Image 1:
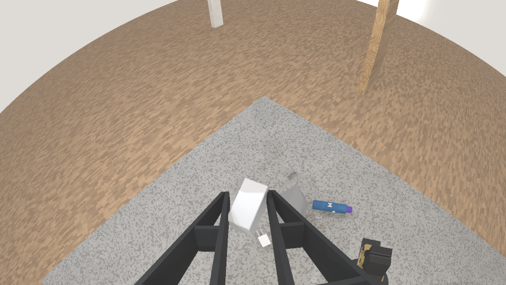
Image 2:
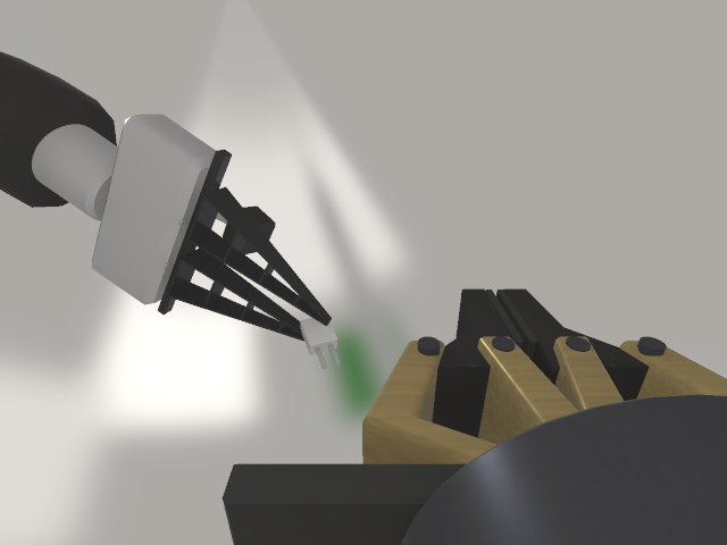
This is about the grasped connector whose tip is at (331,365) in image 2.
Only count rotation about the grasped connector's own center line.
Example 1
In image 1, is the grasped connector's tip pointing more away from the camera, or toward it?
Away
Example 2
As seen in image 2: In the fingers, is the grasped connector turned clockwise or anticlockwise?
Anticlockwise
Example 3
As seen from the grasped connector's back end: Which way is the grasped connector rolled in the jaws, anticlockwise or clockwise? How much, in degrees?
Clockwise, 26°
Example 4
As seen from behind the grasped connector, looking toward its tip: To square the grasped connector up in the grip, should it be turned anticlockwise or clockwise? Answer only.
Anticlockwise
